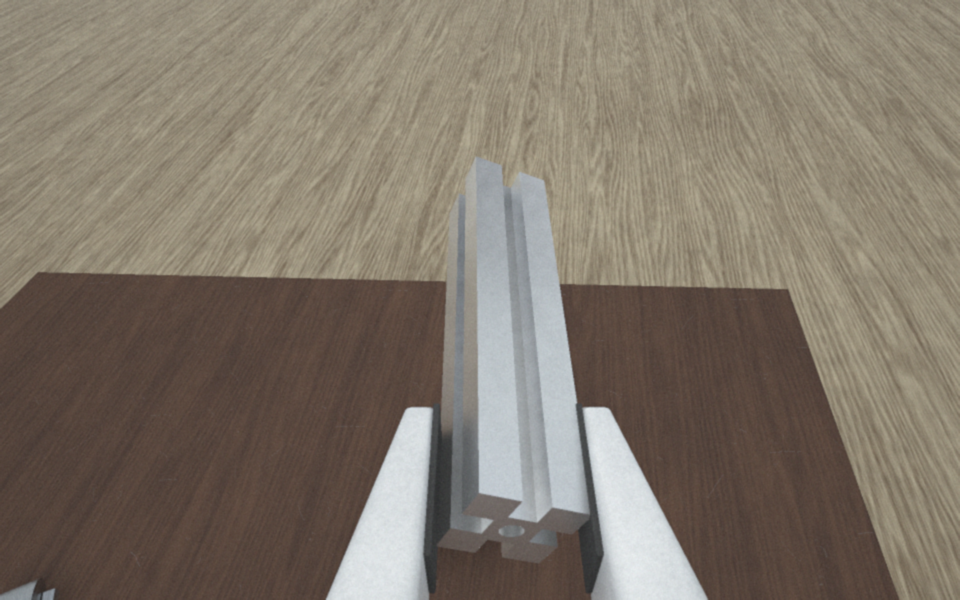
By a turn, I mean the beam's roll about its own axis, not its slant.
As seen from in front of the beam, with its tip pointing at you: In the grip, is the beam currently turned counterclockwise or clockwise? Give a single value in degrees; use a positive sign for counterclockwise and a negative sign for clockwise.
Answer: 22
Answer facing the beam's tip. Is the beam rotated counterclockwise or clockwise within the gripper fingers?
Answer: counterclockwise
